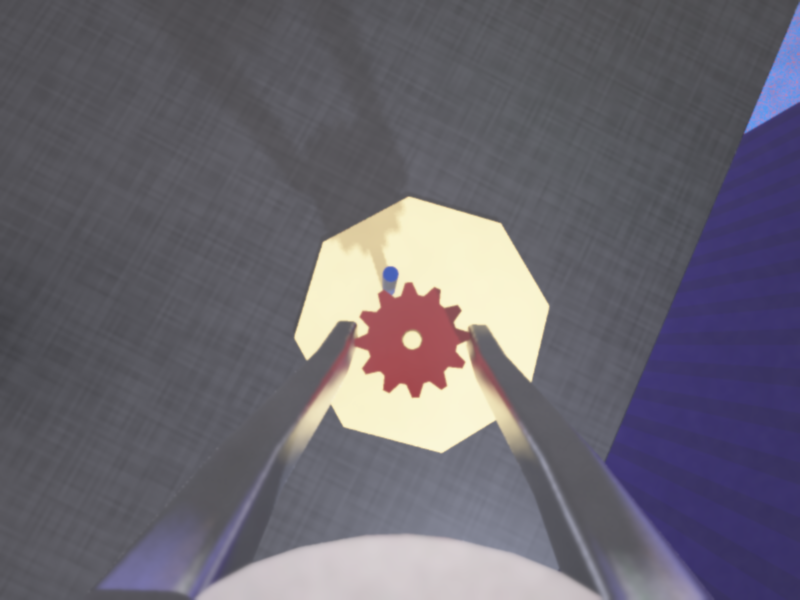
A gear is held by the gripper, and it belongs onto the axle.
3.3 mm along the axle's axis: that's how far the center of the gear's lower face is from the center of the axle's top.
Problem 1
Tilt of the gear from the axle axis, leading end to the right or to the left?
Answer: right
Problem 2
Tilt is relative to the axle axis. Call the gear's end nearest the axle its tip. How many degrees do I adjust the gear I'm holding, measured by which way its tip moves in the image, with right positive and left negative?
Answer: -4.0°
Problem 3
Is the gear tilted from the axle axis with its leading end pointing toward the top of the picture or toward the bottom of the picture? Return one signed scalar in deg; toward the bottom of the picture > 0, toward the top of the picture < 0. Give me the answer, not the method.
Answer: 0.2
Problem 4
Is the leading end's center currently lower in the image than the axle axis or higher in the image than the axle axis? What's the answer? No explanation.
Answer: lower
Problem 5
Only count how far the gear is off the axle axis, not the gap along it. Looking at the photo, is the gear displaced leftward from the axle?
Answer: No
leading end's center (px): (412, 340)
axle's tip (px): (390, 273)
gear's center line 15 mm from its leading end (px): (412, 339)
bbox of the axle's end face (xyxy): [382, 265, 398, 281]
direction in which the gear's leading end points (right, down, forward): [0.00, 0.09, 1.00]
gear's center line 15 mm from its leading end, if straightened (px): (414, 339)
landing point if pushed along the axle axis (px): (411, 340)
